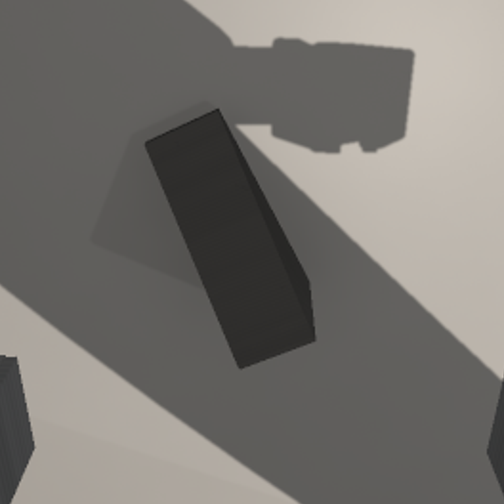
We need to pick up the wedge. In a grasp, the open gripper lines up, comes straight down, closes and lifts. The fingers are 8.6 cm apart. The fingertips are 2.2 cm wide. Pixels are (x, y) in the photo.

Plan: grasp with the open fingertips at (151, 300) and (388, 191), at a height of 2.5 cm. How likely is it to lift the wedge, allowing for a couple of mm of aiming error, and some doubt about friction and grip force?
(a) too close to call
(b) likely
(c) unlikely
a
